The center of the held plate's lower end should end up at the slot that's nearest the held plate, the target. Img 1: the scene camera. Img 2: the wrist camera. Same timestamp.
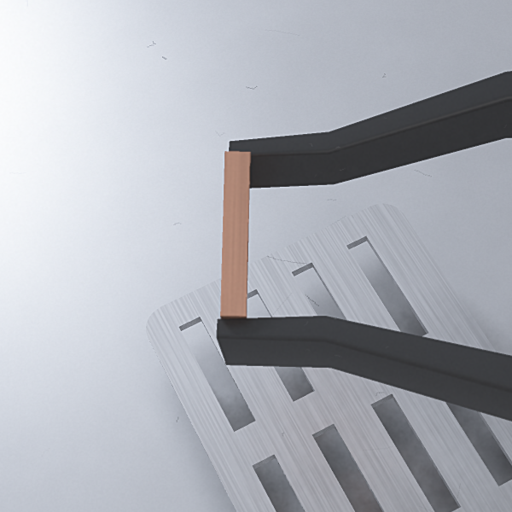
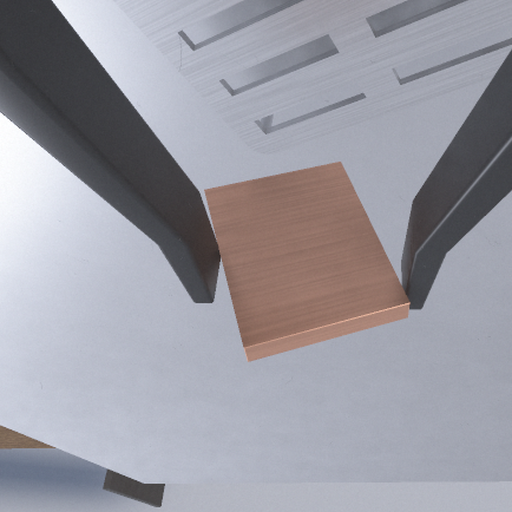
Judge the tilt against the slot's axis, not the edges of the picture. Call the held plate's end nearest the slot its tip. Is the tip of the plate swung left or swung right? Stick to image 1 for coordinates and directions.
It's swung left.
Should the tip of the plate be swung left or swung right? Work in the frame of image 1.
It should be swung right.
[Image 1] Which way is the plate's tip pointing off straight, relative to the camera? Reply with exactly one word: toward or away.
away
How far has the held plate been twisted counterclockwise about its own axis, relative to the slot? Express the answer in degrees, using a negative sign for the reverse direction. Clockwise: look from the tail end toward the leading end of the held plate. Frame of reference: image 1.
-28
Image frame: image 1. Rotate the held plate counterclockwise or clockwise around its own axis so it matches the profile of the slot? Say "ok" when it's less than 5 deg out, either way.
counterclockwise
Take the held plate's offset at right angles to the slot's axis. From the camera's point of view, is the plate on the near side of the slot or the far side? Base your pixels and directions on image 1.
The near side.
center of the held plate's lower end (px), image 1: (236, 279)
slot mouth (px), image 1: (274, 343)
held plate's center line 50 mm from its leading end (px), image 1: (235, 241)
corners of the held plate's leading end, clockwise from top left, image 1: (227, 209), (249, 209), (246, 350), (223, 350)
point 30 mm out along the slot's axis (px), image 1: (261, 299)
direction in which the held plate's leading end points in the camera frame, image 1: [-0.11, 0.20, 0.97]
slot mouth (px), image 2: (277, 67)
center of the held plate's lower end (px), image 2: (275, 182)
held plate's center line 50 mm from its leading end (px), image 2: (318, 301)
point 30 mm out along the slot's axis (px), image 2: (269, 129)
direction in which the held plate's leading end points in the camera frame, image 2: [-0.33, -0.75, 0.57]
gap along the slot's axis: 47.6 mm
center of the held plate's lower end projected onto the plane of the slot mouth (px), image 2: (287, 79)
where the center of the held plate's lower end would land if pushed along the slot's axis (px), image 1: (258, 352)
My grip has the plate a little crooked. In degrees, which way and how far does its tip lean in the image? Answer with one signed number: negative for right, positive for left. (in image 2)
17°
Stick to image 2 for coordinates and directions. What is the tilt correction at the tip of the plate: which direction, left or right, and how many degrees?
Right, 17°
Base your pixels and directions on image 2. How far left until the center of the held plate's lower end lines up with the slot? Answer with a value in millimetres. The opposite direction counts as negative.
3.8
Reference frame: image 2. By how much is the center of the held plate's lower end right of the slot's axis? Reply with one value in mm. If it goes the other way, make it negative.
3.8
